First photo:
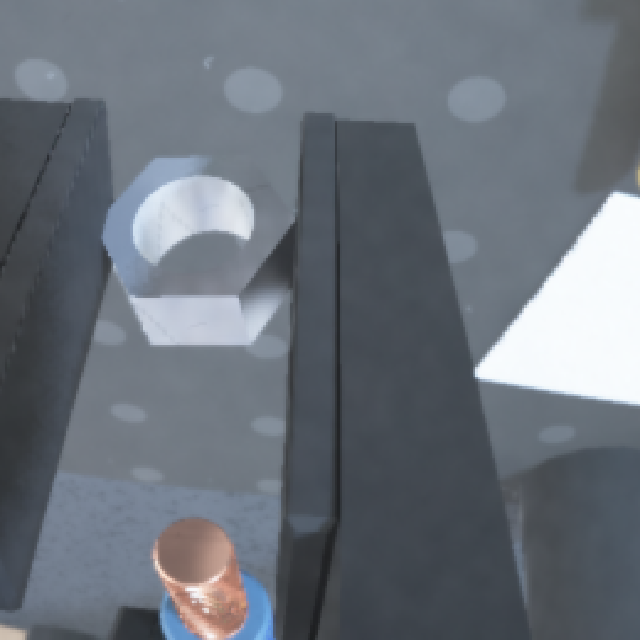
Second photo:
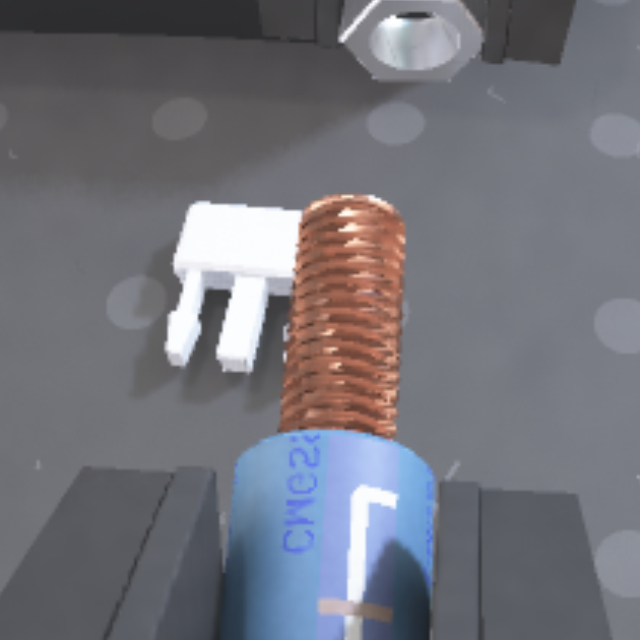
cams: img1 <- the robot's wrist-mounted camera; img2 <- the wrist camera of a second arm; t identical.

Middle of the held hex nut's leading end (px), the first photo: (208, 275)
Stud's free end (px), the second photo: (352, 223)
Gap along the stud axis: 30 mm

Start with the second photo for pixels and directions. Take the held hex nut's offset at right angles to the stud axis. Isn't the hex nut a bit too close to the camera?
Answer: No

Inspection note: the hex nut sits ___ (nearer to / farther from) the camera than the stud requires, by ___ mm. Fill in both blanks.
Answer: Farther from, 11 mm
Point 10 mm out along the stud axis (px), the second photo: (360, 121)
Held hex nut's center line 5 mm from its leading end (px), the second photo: (414, 4)
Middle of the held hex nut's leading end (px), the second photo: (415, 42)
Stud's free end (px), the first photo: (192, 551)

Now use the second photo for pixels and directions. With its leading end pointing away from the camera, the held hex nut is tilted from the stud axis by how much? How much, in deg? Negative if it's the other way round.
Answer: 5
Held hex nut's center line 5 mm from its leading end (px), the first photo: (197, 237)
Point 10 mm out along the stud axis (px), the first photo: (177, 510)
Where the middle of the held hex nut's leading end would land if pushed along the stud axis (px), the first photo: (241, 458)
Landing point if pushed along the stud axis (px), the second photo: (403, 304)

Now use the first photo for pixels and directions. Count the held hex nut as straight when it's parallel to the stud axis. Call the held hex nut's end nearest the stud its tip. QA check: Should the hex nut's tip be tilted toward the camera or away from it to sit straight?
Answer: The tip should be tilted 4° toward the camera.

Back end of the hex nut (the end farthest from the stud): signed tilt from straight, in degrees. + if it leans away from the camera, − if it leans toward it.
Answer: -4°
